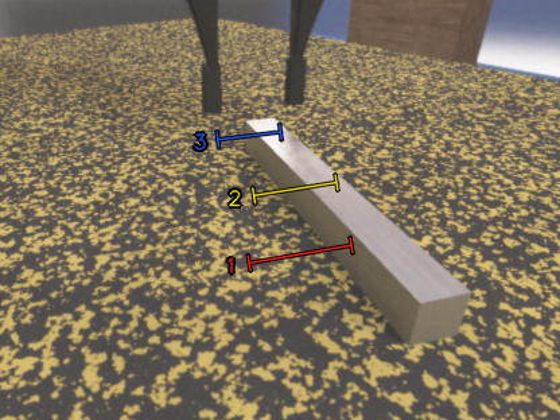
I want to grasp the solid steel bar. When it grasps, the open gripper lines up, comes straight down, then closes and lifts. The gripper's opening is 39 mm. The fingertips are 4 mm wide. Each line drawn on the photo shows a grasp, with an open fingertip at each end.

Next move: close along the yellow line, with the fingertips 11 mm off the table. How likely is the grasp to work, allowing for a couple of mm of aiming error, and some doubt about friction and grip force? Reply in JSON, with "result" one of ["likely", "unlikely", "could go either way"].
{"result": "likely"}
